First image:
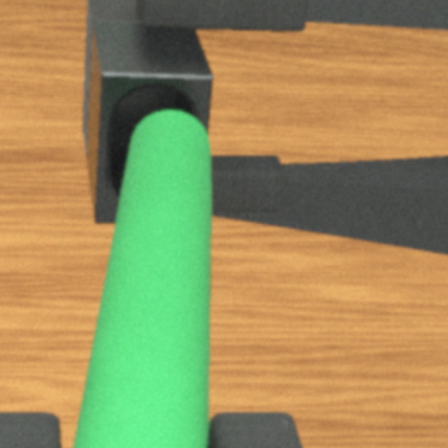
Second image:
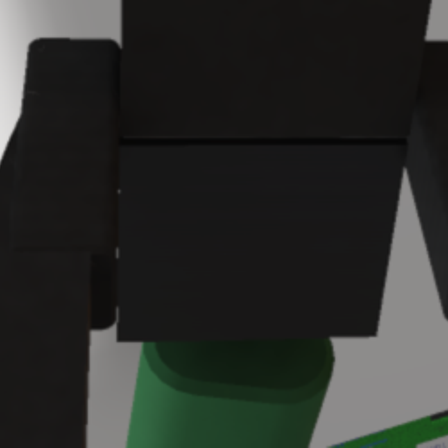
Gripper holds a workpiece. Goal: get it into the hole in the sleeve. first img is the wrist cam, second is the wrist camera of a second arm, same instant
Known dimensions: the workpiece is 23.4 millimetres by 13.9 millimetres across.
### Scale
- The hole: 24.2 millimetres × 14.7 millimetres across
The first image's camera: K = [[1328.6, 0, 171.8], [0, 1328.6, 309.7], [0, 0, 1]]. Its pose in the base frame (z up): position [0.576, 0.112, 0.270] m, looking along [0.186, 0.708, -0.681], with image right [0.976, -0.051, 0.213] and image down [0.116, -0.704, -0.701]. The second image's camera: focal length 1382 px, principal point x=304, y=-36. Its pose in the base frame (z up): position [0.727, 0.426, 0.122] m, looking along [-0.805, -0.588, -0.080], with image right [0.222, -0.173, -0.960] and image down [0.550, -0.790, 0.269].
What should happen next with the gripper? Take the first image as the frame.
Tilt the workpiece's back end 7 deg to the right and 6 deg away from the viewer, pivoting on its tip. Turn it 6 deg clockwise, as seen from its back end. Shift the workpiece 2 mm to the left and 1 mm toward the viewer. Then push it straight in.
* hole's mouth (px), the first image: x=152, y=152
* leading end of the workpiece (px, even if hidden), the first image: x=171, y=172
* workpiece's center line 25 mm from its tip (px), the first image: x=166, y=225
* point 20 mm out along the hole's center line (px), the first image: x=163, y=199
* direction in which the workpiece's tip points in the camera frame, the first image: [0.03, -0.43, 0.90]
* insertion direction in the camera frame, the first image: [-0.11, -0.50, 0.86]
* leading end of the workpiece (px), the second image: x=241, y=342
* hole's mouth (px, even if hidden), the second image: x=242, y=277
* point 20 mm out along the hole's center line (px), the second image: x=233, y=389
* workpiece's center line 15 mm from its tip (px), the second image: x=225, y=409
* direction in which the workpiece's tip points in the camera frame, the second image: [0.17, -0.74, -0.65]
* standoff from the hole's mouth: 8 mm
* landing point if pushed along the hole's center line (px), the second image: x=245, y=293
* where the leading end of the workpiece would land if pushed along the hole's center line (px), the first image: x=166, y=153
